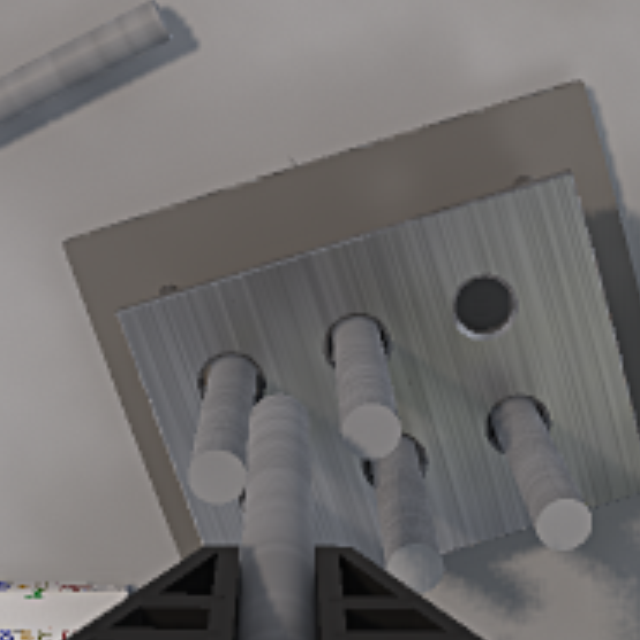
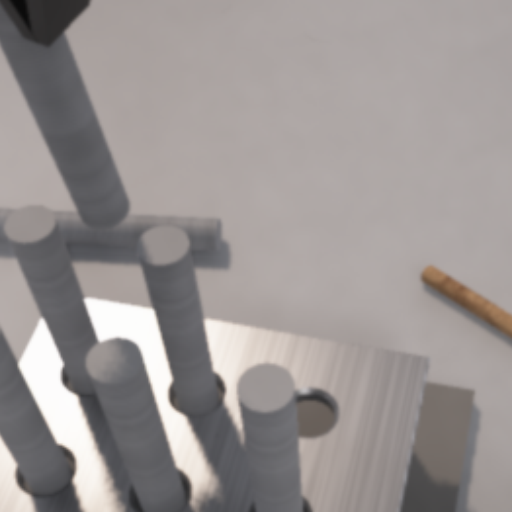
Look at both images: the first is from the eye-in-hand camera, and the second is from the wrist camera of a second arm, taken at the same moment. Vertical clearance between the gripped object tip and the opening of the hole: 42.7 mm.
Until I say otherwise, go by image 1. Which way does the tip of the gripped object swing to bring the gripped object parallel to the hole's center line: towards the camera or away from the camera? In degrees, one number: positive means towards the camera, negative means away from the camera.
-6.3

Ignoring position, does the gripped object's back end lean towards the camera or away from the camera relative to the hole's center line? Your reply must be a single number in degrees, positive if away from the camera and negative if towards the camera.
6.3

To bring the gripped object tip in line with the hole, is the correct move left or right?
right

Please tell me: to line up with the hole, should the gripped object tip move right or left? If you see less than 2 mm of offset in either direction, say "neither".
right

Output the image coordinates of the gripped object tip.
(279, 421)

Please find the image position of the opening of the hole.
(484, 307)

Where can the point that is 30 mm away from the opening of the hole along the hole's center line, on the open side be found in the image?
(512, 358)

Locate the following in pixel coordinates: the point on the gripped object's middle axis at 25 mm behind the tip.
(278, 511)

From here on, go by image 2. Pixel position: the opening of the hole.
(309, 412)

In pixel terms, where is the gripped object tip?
(104, 209)

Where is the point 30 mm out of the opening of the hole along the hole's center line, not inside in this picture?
(304, 317)

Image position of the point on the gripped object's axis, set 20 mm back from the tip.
(67, 120)

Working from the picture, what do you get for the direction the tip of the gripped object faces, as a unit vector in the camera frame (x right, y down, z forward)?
[0.08, 0.46, 0.89]

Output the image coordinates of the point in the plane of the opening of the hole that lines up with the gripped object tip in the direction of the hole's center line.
(149, 359)

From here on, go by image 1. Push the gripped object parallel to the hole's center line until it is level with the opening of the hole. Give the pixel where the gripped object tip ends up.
(282, 337)

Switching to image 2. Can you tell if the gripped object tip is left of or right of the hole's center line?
left

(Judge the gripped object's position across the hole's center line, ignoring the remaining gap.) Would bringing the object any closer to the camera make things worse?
No

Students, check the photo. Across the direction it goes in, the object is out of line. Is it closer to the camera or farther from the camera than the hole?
Farther
